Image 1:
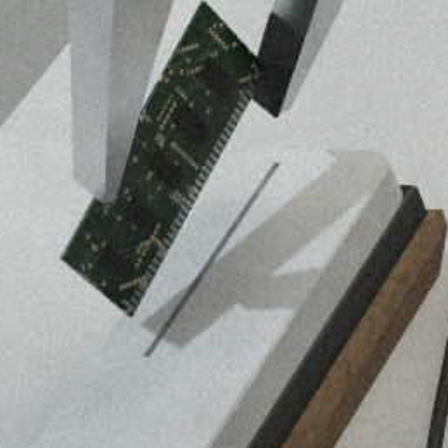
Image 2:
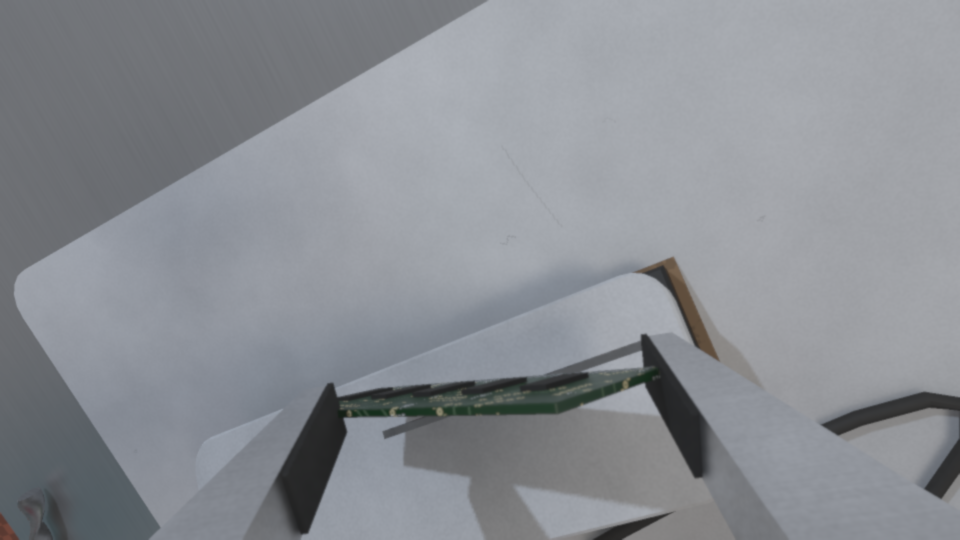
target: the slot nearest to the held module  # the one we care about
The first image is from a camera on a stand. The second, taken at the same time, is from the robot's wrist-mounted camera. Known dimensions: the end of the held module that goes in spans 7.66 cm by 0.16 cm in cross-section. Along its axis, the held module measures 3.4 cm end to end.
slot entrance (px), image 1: x=213, y=257
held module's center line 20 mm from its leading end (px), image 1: x=159, y=155
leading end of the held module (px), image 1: x=198, y=192
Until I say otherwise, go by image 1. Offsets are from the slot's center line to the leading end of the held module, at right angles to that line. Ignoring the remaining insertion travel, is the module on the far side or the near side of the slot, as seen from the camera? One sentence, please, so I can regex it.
It is on the far side.
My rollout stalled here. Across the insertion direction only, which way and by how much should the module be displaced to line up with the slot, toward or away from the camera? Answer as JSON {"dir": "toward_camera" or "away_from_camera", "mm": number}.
{"dir": "toward_camera", "mm": 6.1}
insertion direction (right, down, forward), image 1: [0.37, 0.65, 0.66]
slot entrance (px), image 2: x=507, y=392
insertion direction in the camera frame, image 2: [0.40, 0.12, 0.91]
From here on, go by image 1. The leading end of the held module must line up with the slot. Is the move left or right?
left
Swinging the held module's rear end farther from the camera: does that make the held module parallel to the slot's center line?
yes
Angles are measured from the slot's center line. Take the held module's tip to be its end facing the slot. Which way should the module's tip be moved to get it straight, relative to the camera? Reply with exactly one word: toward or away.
toward
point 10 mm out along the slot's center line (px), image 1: x=200, y=228
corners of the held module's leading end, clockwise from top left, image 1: x=260, y=73, x=265, y=74, x=135, y=312, x=131, y=311
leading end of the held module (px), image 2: x=505, y=381
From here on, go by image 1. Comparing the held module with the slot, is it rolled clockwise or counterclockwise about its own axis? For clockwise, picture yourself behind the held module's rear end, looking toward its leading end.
clockwise
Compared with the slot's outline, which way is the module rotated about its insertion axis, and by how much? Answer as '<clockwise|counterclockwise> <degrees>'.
clockwise 13
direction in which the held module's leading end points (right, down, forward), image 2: [0.68, -0.02, 0.73]
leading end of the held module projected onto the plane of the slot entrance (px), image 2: x=530, y=377
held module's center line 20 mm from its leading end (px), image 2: x=439, y=398
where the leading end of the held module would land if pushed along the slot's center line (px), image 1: x=220, y=239
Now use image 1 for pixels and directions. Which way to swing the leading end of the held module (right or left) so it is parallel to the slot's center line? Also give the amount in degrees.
14° left
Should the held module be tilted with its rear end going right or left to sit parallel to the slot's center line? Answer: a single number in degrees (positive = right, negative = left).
14
